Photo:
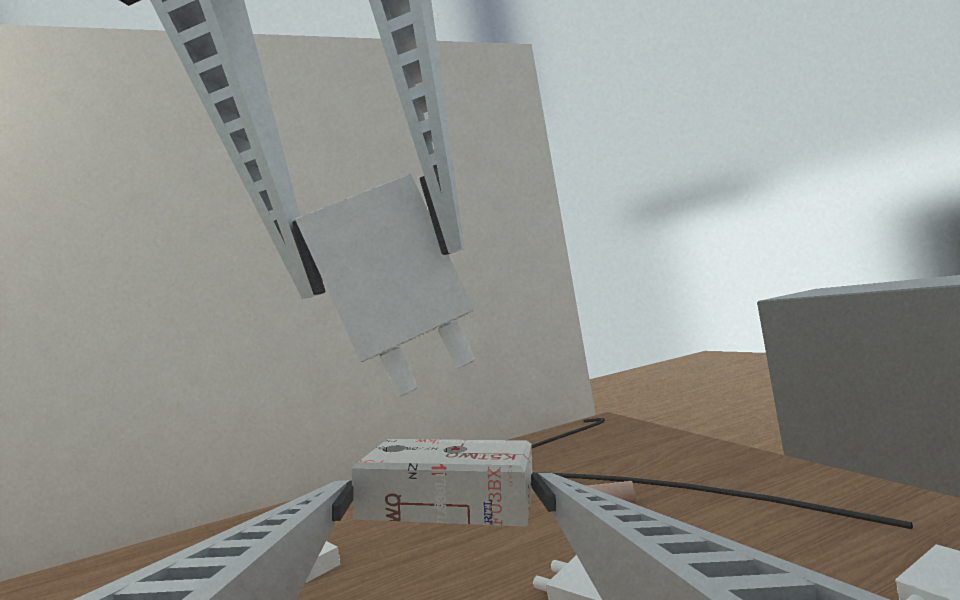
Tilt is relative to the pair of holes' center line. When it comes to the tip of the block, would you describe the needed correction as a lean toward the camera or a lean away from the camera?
Away

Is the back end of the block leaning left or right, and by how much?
Left, 23°

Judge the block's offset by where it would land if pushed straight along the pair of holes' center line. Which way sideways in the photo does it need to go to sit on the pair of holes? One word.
left

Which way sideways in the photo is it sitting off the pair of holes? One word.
right
